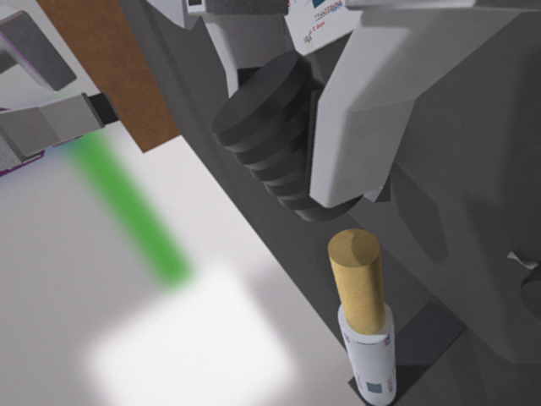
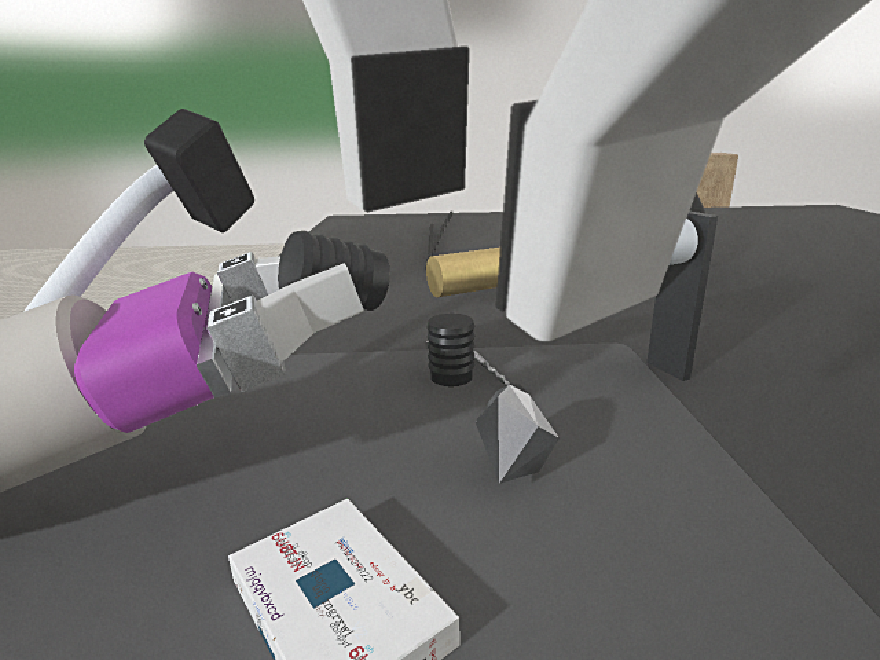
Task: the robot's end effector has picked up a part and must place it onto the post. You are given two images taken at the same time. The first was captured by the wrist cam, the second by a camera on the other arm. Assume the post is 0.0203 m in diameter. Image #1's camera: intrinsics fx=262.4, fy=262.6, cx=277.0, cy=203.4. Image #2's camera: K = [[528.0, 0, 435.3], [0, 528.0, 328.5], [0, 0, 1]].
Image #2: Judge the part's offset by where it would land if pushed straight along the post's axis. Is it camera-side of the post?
Yes.
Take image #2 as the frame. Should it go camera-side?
No.
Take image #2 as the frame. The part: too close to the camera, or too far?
Too close
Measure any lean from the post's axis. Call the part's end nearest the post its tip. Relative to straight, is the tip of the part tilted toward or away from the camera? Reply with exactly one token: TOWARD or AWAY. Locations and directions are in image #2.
AWAY
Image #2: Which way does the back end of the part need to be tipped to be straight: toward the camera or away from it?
The back end needs to be tipped away from the camera.
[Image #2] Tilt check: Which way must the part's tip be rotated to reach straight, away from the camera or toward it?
The tip must be rotated 14° toward the camera.
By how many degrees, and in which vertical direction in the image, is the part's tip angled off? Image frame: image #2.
17° down
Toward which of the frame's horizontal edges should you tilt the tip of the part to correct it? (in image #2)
Toward the top edge
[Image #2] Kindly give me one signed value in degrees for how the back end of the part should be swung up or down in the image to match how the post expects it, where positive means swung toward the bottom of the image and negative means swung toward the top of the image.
+17°
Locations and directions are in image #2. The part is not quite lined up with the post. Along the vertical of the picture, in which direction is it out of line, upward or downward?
Upward
